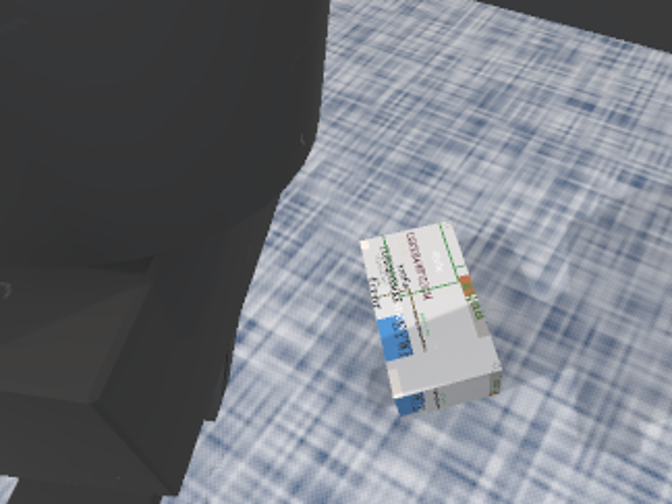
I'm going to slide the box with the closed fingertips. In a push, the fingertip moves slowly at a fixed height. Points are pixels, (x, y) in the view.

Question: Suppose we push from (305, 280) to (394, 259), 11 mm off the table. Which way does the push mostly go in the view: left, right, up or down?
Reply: right

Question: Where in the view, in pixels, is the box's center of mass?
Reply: (427, 314)

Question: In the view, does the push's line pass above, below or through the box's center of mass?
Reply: Above it

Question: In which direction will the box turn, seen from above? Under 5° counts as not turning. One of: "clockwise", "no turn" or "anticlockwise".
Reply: clockwise
